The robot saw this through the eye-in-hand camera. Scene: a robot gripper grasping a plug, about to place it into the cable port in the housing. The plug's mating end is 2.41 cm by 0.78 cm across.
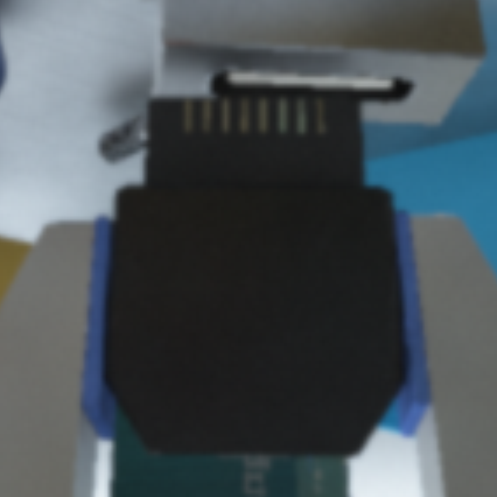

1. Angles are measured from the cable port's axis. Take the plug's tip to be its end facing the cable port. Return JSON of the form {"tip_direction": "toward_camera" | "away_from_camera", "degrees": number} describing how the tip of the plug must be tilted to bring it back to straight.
{"tip_direction": "away_from_camera", "degrees": 6}
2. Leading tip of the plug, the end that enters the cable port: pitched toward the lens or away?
Toward the lens
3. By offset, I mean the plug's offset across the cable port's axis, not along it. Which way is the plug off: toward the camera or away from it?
Toward the camera, 3 mm.
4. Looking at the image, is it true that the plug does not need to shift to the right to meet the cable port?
No
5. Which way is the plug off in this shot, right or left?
It's off to the left.
